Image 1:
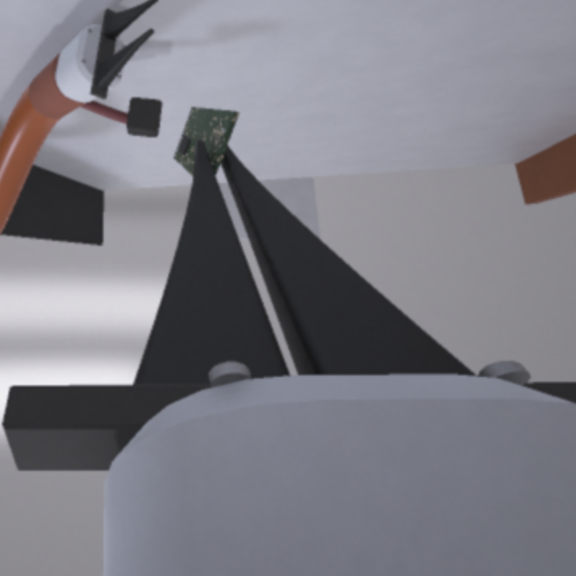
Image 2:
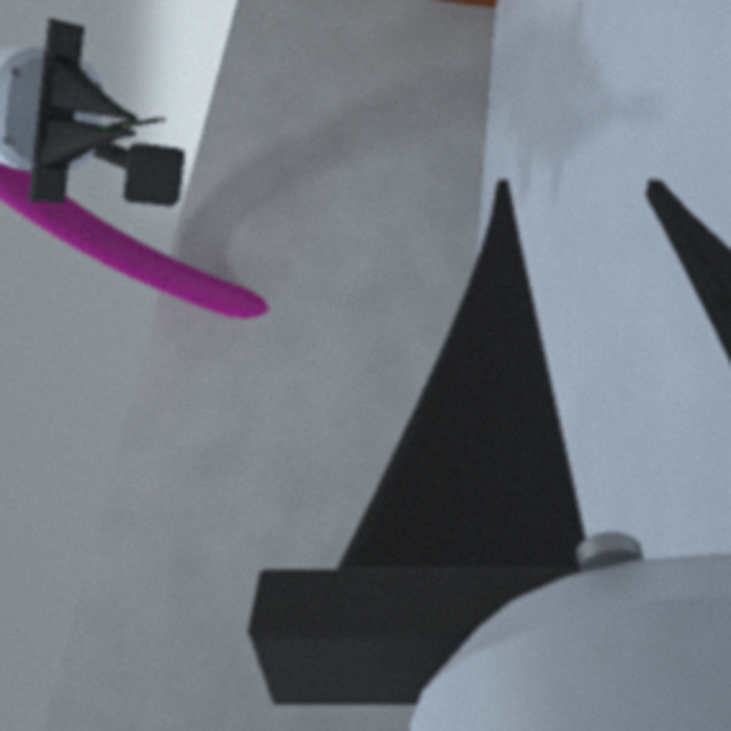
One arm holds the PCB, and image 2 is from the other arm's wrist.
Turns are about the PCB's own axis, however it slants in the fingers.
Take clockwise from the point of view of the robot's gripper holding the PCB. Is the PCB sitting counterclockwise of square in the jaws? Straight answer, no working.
no

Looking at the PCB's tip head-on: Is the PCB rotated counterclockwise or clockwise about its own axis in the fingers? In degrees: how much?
counterclockwise, 18.8°

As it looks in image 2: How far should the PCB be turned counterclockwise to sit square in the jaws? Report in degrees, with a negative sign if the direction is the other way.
-18.8

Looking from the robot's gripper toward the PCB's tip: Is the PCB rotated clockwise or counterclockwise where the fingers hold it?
clockwise
